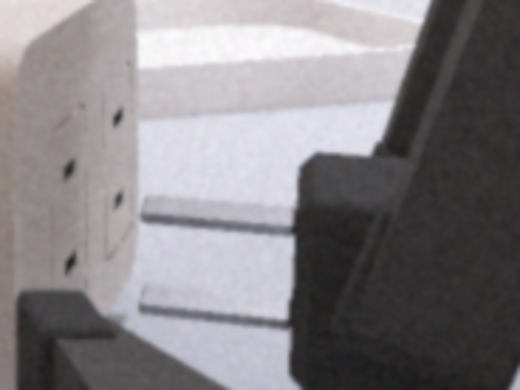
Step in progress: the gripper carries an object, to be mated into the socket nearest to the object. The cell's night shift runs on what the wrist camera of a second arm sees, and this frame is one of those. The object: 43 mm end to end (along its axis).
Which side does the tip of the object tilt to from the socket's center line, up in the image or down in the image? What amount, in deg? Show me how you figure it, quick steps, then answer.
Tip at (141, 253)
20 mm back along its center line: (301, 269)
If it were straight, that would be at (301, 266)
The difference has a component of 3.0 px down in the image
At about 8.04 px/mm, that's 3.0 / 8.04 = 0.4 mm
Its tail end leans asin(0.4 / 20) = 1° that way, so its tip points up in the image
Answer: up, 1°
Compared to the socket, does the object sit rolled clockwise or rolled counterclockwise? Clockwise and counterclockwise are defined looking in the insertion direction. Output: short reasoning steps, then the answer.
Across its tip, its midline runs from (140, 303) to (142, 202)
Matched to the socket, that would run from (139, 306) to (143, 200)
So it's rolled about 7° counterclockwise
Answer: counterclockwise
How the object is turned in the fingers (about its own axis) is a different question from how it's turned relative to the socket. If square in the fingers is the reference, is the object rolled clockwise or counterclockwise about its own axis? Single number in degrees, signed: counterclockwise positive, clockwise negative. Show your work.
Across its tip, its midline runs from (140, 303) to (142, 202)
Square in the fingers, that would run from (139, 306) to (143, 200)
So it's rolled about 8° counterclockwise
Answer: 8
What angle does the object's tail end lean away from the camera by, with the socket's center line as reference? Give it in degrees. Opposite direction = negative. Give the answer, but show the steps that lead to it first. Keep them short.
If it were straight, the object would be seen about 80° from end-on
It's seen about 85° from end-on
Its tail end leans 85 - 80 = 5° farther from the camera, so its tip points closer to the camera
Answer: 5
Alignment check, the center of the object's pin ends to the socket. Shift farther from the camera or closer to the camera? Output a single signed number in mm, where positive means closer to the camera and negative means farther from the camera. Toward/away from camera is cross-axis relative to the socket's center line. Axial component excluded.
1.5
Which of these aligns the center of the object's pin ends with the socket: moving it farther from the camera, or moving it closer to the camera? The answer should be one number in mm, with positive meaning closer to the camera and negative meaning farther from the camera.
1.5
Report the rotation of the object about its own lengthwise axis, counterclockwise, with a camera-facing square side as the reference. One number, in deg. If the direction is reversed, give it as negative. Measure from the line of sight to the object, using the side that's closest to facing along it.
24
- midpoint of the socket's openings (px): (69, 216)
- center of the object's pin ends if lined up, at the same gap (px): (141, 221)
